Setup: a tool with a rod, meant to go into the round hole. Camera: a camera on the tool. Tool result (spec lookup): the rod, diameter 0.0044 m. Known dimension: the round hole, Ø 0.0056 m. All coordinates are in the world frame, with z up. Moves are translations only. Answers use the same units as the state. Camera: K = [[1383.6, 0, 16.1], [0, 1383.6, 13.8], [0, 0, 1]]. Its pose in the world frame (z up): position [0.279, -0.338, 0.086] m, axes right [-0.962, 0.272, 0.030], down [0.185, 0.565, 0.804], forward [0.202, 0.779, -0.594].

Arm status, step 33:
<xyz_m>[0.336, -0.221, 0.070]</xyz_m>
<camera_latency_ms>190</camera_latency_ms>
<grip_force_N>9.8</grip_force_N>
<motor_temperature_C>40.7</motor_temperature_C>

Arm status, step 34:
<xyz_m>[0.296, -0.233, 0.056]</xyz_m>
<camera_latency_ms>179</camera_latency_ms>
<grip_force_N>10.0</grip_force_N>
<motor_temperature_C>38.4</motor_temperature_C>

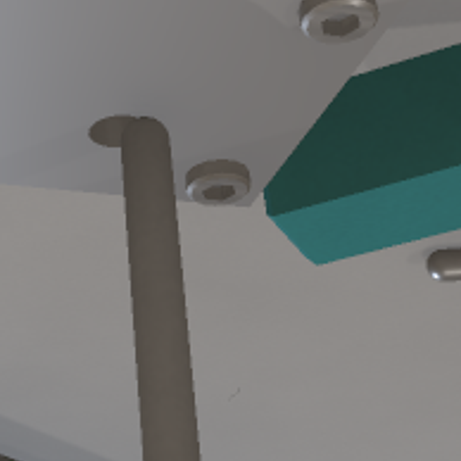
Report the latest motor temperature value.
38.4 C

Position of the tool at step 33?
[0.336, -0.221, 0.070]
